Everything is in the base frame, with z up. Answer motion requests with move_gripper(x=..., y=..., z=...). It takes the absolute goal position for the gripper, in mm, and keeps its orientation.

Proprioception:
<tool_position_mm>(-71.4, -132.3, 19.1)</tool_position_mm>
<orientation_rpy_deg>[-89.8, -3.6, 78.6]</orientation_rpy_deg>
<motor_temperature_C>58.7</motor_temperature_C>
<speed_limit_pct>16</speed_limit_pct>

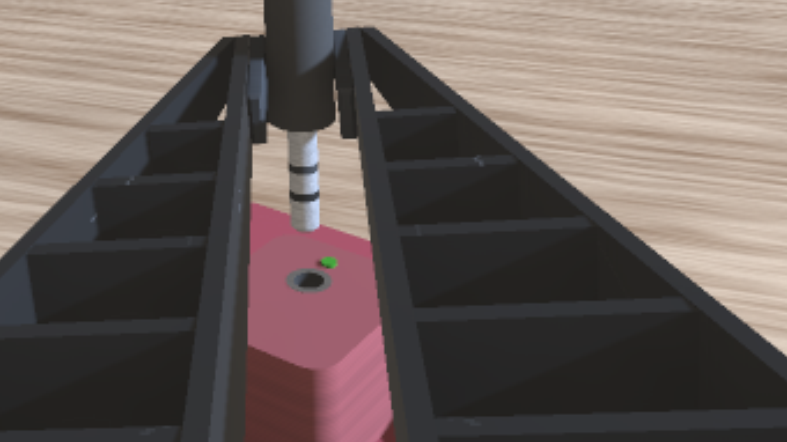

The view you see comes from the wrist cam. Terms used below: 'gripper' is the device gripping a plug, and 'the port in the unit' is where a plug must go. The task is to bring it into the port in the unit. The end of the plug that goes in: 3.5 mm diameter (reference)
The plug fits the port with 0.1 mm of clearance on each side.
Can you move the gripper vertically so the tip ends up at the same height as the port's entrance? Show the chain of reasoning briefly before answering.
Now at (-71.4, -132.3, 19.1)
Move by (0.0, 0.0, -7.6)
x: -71.4 + 0.0 = -71.4
y: -132.3 + 0.0 = -132.3
z: 19.1 - 7.6 = 11.5
=> move_gripper(x=-71.4, y=-132.3, z=11.5)
